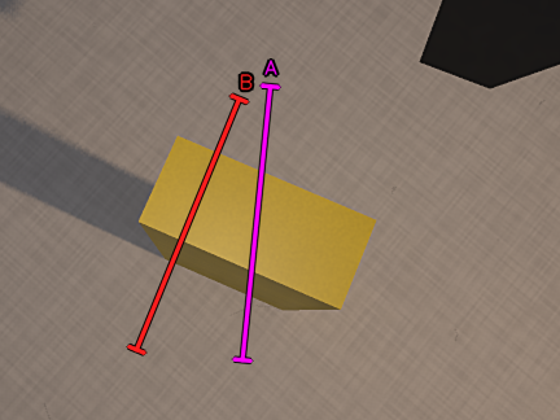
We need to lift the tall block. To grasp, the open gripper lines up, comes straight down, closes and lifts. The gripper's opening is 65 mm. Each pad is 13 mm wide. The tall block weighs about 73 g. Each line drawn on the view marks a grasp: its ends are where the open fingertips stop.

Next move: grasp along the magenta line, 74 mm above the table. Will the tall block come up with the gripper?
Yes
